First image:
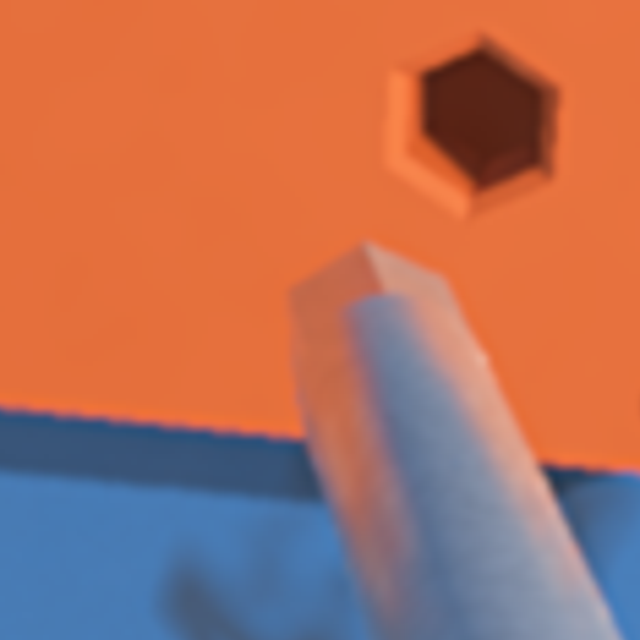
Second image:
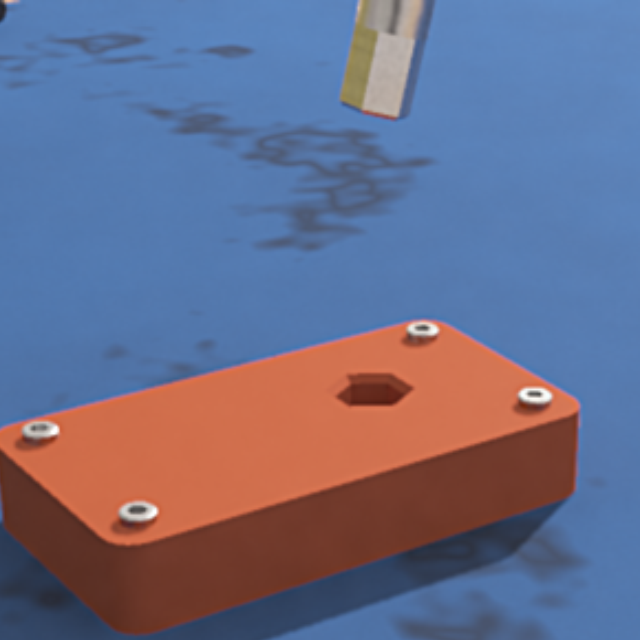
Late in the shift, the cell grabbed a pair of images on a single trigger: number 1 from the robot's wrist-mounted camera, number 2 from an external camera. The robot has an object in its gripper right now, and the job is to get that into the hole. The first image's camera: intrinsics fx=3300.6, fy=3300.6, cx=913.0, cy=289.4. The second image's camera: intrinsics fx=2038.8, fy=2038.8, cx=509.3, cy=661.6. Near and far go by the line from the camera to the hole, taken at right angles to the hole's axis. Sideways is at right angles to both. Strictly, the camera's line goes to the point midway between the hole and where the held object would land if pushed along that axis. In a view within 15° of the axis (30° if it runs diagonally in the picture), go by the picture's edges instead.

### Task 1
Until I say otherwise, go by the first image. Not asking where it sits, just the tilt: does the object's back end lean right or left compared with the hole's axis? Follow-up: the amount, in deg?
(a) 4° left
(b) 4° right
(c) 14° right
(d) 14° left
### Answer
c
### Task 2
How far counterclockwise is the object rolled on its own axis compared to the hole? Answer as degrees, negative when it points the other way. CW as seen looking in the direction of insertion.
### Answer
6
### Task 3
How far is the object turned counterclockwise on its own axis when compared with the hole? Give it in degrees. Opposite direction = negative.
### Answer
6
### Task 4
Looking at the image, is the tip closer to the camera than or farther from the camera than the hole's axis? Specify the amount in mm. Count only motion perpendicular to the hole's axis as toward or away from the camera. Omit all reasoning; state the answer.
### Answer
farther, 2 mm
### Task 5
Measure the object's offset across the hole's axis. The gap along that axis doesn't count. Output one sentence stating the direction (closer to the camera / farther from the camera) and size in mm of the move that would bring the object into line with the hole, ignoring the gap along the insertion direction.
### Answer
Move it 2 mm closer to the camera.
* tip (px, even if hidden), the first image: (366, 323)
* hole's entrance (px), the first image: (472, 125)
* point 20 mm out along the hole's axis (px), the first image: (423, 203)
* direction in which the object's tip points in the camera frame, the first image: [-0.27, -0.28, 0.92]
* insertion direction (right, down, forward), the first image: [0.01, -0.27, 0.96]
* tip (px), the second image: (373, 111)
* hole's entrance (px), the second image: (370, 389)
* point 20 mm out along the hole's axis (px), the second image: (368, 248)
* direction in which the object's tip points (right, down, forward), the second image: [-0.24, 0.90, 0.37]
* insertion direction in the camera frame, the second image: [-0.02, 0.85, 0.53]
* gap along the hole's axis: 38 mm
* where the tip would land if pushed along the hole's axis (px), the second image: (377, 393)
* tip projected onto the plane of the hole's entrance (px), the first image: (470, 153)
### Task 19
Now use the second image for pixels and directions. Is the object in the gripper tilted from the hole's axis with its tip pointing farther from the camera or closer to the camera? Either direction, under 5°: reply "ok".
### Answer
closer
